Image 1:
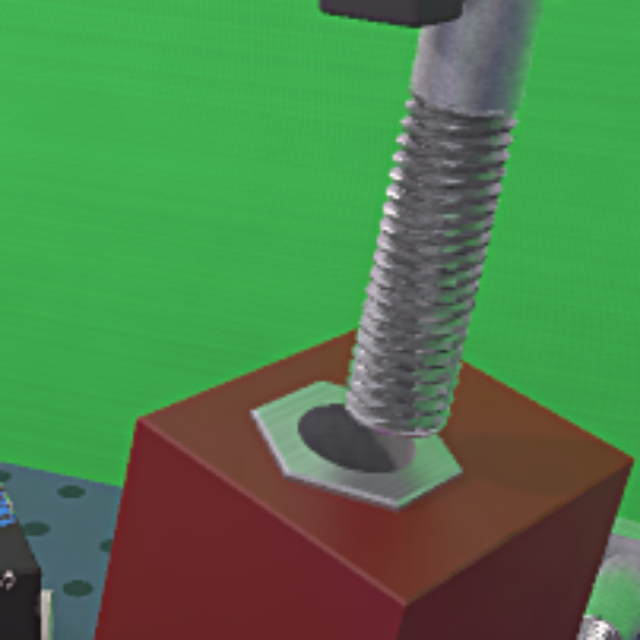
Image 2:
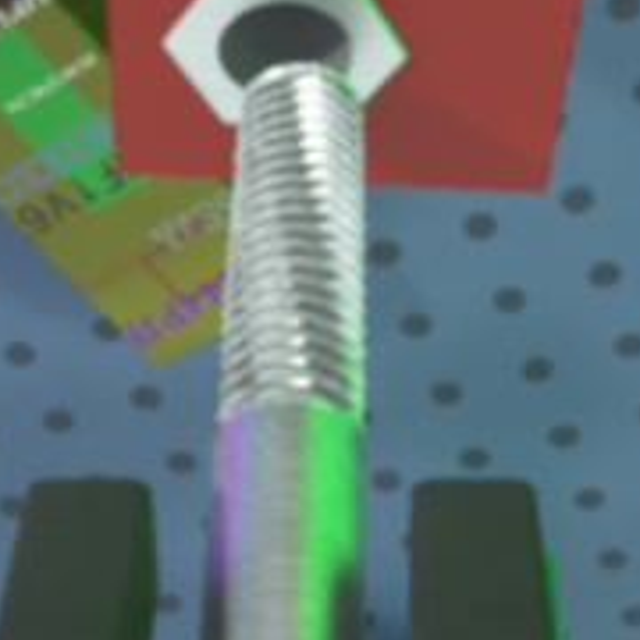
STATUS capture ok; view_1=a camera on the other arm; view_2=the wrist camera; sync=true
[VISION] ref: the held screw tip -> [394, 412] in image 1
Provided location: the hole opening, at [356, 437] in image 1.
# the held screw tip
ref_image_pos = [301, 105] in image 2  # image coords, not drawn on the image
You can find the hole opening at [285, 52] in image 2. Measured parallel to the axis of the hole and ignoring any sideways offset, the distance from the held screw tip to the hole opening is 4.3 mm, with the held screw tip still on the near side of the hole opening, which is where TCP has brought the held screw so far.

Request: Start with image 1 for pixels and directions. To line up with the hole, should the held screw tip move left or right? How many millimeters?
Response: Left, 3.4 mm
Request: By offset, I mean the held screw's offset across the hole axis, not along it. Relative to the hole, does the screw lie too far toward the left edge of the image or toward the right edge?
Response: It lies too far toward the right edge.
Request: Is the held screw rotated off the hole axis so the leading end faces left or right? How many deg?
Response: Right, 2 degrees
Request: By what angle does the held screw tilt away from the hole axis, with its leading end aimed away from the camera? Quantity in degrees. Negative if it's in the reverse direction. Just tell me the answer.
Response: -2
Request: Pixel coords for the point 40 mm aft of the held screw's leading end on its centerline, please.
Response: [469, 74]
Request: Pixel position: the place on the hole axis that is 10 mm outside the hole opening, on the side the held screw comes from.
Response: [376, 360]
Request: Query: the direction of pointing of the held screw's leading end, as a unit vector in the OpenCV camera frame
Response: [-0.16, 0.94, 0.31]
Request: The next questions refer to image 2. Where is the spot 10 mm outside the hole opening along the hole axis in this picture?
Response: [280, 127]
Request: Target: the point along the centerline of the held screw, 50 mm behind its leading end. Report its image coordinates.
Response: [284, 591]
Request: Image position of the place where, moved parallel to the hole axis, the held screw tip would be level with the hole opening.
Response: [303, 74]
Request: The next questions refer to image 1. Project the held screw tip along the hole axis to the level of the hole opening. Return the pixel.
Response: [386, 444]
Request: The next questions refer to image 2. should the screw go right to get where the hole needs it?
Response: no
